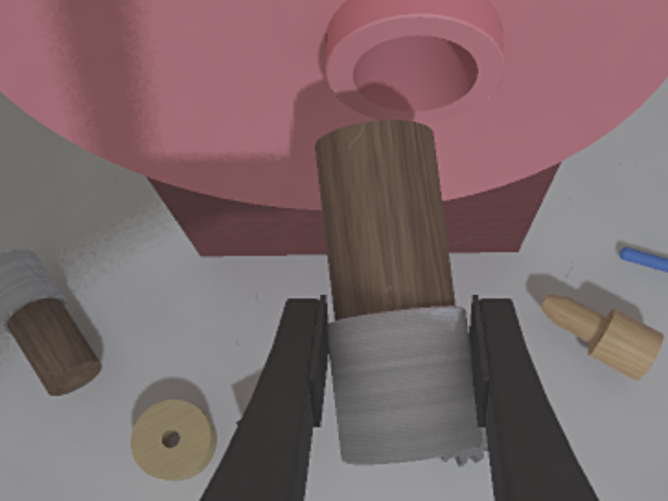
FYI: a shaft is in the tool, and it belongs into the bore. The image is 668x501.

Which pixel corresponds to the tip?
(374, 142)
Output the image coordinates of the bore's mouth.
(415, 76)
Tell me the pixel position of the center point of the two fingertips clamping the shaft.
(399, 318)
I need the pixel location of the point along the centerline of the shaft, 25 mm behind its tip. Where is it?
(388, 259)
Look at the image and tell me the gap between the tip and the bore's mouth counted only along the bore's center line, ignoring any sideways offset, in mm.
12.9
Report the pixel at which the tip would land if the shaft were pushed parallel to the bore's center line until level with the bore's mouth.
(373, 88)
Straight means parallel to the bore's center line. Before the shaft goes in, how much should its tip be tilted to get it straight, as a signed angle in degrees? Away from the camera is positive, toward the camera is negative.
+12°
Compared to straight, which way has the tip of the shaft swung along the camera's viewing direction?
Toward the camera
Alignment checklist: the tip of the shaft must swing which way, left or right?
right
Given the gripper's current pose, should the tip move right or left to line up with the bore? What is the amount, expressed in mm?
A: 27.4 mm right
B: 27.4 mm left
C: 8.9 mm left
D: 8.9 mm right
D
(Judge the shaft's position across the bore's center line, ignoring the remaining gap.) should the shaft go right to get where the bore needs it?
yes
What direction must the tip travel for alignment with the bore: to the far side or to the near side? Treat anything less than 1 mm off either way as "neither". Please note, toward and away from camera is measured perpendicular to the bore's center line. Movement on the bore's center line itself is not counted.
near side
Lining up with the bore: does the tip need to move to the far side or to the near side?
near side
